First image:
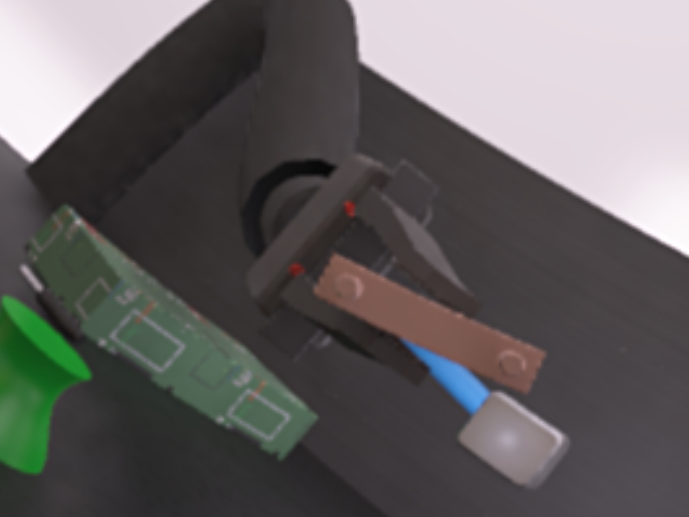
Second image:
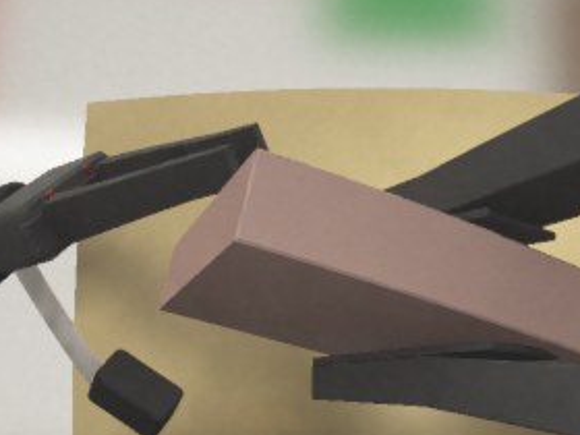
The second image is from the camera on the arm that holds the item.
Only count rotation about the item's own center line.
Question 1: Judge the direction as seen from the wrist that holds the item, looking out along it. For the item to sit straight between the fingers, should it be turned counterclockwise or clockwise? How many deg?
Counterclockwise, 13°

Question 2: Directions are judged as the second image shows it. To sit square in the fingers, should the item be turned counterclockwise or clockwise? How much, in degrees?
Counterclockwise, 13°

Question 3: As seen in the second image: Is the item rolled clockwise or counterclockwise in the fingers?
Clockwise
